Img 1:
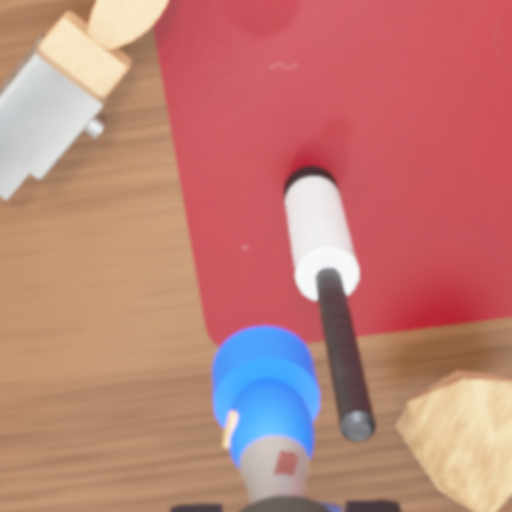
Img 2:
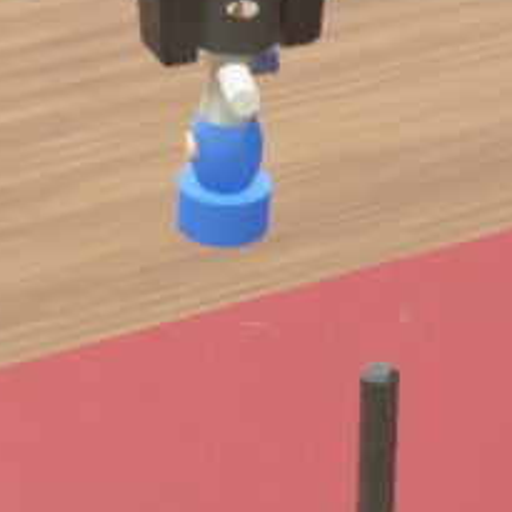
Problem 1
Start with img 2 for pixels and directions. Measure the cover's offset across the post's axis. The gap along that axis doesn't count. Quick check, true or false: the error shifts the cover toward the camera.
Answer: False

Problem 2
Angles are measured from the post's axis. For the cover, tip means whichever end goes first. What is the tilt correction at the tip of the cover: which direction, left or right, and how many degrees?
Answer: Right, 2°

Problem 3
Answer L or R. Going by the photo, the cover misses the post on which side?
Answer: L

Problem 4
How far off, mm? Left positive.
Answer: 26.7 mm

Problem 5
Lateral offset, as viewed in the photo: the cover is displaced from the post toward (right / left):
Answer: Left
